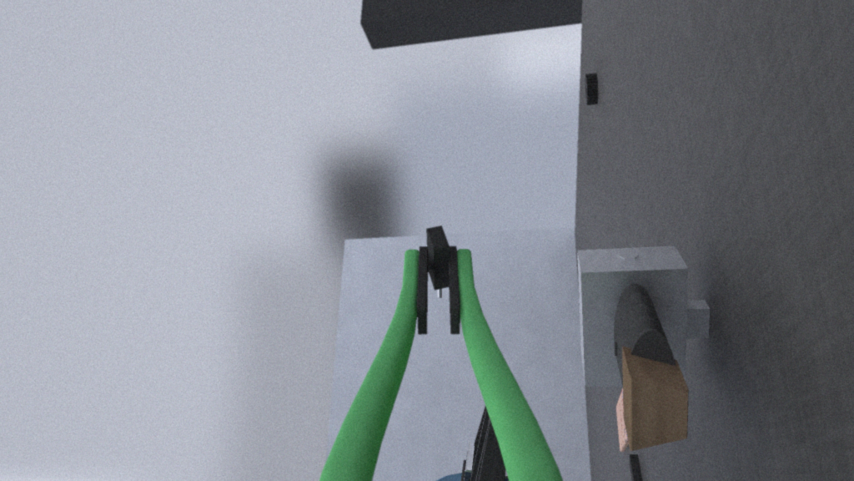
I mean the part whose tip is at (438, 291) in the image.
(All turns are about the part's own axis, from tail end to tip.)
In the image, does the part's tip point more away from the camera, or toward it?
Away
